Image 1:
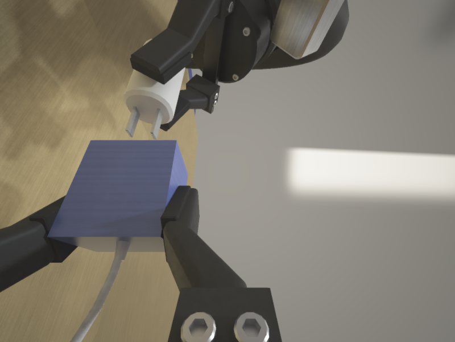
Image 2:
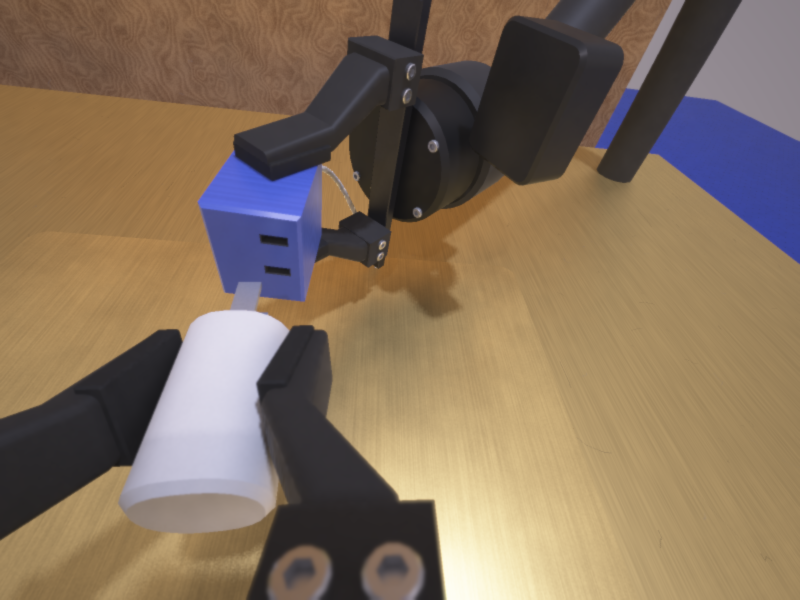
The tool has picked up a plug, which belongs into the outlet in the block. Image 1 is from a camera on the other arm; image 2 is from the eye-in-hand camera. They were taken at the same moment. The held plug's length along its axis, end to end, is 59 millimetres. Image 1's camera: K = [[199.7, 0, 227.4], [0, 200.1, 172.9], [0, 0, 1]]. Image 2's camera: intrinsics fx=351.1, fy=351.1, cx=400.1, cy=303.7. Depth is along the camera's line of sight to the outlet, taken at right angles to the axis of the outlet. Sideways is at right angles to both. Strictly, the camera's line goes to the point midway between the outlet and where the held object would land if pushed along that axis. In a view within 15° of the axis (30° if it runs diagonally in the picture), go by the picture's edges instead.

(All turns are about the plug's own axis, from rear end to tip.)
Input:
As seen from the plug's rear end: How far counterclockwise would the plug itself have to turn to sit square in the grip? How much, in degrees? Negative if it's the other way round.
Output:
+7
